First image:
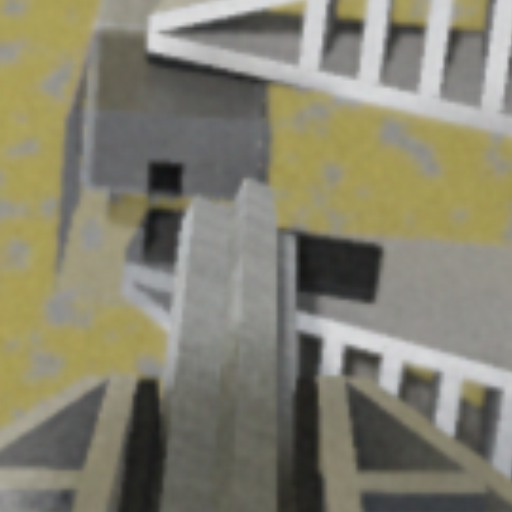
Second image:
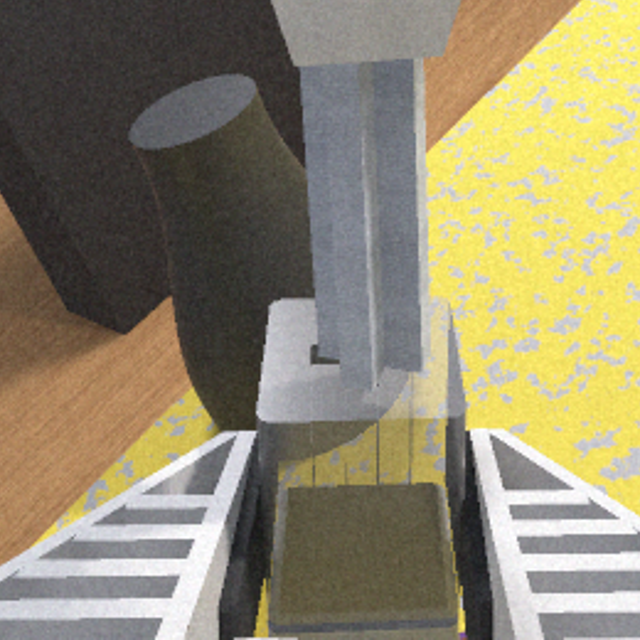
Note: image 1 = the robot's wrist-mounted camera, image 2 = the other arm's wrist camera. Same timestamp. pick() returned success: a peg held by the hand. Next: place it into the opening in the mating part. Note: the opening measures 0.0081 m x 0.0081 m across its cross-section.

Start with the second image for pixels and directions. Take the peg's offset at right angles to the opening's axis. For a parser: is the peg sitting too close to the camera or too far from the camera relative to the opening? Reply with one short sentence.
It is too close to the camera.

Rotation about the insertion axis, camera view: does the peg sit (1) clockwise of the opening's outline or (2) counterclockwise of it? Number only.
1

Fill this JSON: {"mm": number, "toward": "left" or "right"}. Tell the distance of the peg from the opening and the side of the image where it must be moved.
{"mm": 1.1, "toward": "left"}

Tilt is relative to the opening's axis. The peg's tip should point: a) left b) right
a

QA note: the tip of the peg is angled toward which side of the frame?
Right
